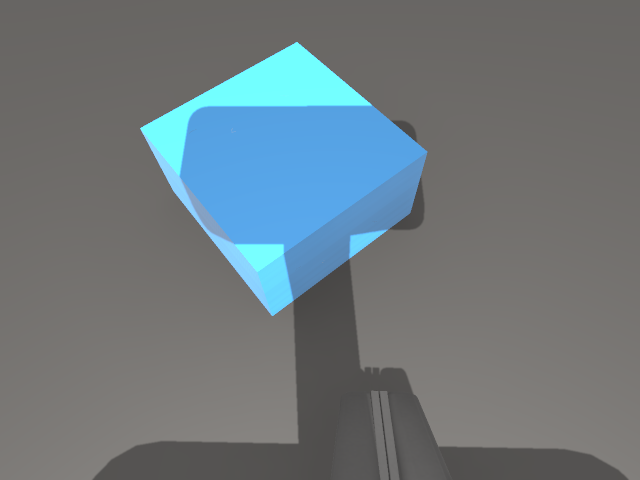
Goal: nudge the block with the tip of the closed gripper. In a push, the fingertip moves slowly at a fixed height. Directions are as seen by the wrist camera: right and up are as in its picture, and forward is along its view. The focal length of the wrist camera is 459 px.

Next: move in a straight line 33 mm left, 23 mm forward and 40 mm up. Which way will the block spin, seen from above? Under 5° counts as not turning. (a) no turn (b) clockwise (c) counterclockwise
b

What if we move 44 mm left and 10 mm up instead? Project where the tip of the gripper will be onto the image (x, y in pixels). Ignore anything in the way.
[180, 353]
